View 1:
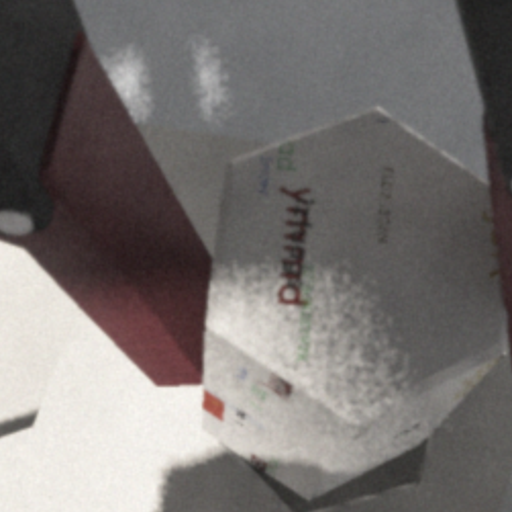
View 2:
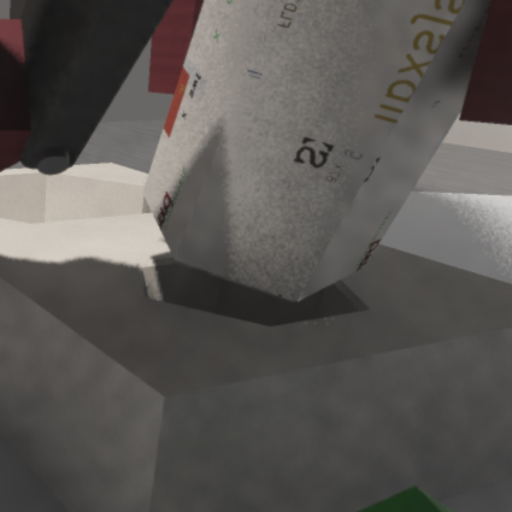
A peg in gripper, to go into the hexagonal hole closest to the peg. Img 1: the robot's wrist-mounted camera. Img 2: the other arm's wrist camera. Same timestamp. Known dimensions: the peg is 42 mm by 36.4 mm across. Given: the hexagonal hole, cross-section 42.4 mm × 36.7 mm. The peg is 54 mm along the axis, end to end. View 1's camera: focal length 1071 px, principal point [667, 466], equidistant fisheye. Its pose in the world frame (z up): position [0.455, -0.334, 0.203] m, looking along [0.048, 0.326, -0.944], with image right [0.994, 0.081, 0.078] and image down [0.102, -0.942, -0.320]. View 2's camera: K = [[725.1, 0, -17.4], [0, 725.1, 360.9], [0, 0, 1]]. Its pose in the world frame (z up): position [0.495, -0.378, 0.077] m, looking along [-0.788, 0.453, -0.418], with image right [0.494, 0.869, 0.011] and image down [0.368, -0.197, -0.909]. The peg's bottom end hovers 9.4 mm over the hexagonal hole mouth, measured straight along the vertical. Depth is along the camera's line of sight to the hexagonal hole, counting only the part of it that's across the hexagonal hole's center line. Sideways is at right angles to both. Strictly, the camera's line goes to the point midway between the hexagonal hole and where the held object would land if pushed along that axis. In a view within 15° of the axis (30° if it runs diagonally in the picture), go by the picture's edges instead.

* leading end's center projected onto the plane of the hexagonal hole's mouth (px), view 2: [239, 281]
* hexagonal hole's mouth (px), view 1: [332, 399]

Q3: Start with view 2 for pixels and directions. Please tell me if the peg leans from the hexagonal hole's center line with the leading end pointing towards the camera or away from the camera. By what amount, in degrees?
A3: away, 17 degrees

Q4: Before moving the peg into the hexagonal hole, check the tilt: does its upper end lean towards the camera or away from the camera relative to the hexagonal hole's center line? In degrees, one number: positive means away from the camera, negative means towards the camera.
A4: -17
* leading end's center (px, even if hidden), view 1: [314, 376]
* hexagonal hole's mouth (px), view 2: [243, 283]
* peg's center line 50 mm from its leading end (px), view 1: [360, 263]

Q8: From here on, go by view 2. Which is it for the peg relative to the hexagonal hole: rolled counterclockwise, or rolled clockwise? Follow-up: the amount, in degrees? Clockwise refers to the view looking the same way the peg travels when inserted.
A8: counterclockwise, 15 degrees

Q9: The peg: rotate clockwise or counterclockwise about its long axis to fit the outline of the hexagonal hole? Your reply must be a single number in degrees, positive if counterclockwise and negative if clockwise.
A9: -15

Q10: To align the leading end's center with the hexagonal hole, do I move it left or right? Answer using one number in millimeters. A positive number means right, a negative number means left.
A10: 0.8
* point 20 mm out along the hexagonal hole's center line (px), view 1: [306, 350]
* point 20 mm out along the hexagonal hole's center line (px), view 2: [261, 177]
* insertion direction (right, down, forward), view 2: [-0.01, 0.91, 0.42]
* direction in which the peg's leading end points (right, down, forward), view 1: [-0.42, 0.20, 0.89]
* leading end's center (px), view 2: [247, 233]

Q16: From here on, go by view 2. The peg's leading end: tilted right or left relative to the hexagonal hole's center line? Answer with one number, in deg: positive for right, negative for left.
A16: -13

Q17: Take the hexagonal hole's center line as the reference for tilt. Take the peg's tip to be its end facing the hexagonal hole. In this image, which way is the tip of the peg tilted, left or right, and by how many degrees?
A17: Left, 13 degrees
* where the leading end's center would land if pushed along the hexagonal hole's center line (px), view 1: [326, 397]
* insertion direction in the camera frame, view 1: [-0.08, 0.32, 0.94]

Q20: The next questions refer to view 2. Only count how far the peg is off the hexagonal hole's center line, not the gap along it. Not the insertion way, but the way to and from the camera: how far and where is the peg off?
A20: 0.8 mm too far from the camera

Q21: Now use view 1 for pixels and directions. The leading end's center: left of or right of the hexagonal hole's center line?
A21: left
